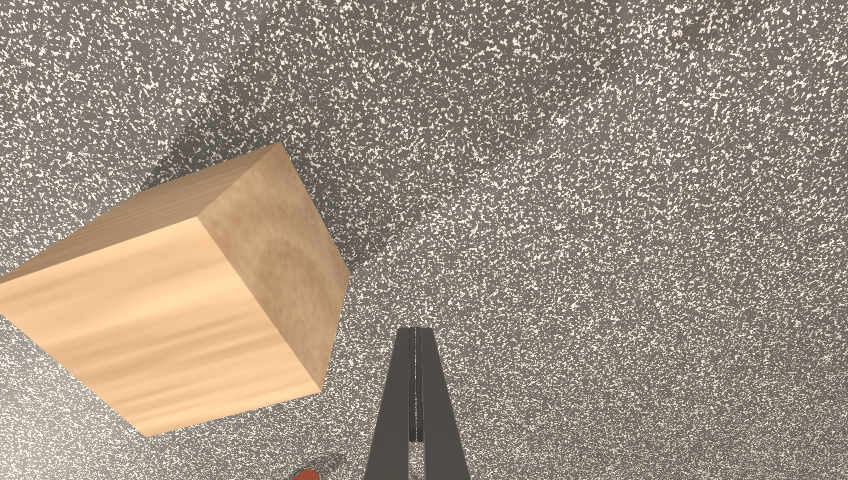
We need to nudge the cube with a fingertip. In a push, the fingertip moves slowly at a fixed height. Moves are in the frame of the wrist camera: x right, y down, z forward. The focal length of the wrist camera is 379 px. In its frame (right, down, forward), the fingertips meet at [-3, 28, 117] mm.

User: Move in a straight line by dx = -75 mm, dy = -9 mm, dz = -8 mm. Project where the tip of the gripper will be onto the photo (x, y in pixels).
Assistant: [152, 307]

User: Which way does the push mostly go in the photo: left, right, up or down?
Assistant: left

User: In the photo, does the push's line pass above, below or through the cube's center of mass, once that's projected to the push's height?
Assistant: Above it

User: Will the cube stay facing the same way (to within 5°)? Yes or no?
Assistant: No

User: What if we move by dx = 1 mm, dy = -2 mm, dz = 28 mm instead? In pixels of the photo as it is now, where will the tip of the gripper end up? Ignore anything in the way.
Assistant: [418, 309]

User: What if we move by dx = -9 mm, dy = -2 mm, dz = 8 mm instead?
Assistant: [388, 319]

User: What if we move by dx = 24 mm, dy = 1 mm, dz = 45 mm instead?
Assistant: [473, 307]

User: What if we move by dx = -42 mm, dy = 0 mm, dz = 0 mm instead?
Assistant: [277, 332]
